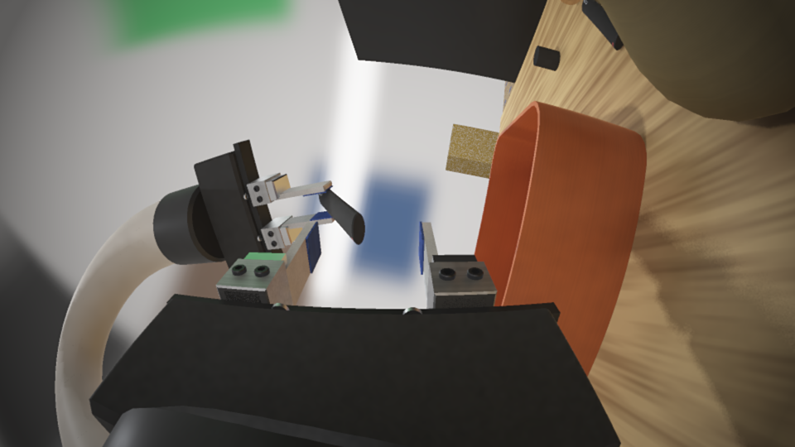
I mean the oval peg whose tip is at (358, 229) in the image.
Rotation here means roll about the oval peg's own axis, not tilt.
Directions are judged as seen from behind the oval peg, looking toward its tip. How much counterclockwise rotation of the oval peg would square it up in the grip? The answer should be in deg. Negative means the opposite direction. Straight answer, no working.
-11.5

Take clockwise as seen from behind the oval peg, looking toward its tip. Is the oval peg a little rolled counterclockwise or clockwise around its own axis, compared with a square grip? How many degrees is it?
counterclockwise, 11.5°

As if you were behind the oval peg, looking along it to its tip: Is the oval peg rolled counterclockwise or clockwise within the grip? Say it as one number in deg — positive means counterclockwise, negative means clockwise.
+11.5
